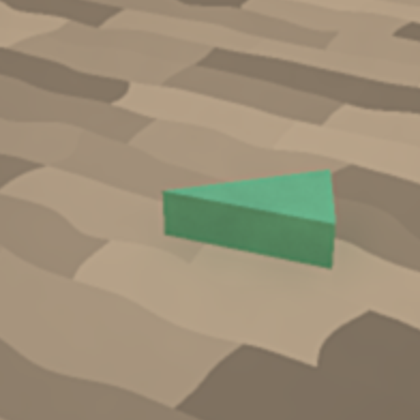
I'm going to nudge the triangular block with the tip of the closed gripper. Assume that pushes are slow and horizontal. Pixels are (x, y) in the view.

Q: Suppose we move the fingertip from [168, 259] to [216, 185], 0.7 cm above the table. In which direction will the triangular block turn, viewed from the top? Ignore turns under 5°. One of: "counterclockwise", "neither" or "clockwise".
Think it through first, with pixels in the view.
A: In the view, it goes mostly up.
The center of mass is at [275, 216]. Projected to the push's height, it's at [274, 224].
The push's line passes left of the center of mass.
Pushing up, left of the center of mass, turns it clockwise.
Answer: clockwise
